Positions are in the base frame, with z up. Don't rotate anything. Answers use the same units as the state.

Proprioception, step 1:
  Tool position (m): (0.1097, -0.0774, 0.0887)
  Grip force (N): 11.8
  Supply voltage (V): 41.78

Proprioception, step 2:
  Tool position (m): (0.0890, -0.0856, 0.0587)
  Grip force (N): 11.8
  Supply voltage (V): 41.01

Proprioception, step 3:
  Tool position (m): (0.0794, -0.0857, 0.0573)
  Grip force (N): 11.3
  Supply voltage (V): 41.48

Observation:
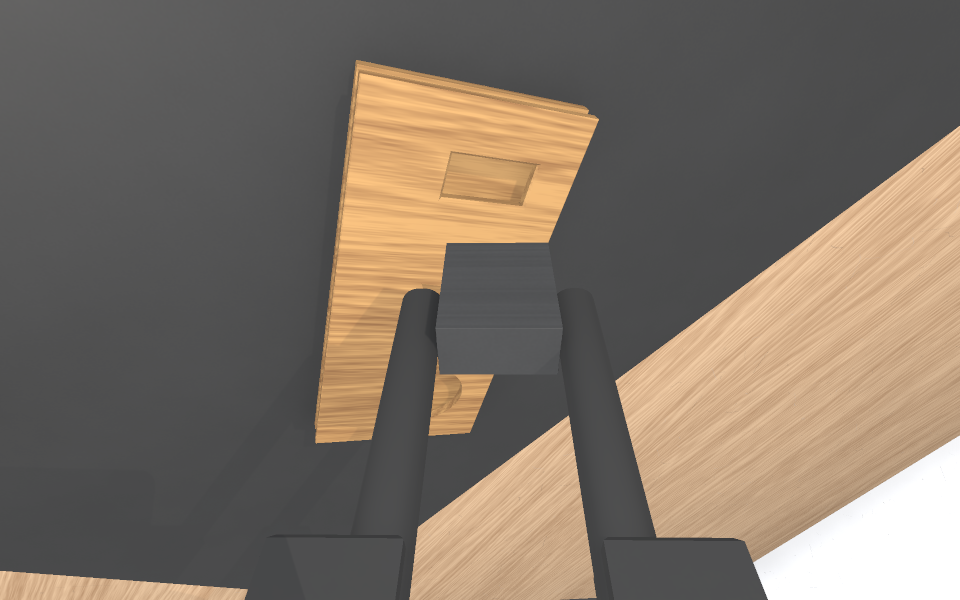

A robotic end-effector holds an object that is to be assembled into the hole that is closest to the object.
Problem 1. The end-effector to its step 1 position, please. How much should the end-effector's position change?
(0.0303, 0.0083, 0.0314)
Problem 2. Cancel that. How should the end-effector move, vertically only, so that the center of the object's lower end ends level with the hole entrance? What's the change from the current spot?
(0.0000, 0.0000, -0.0304)
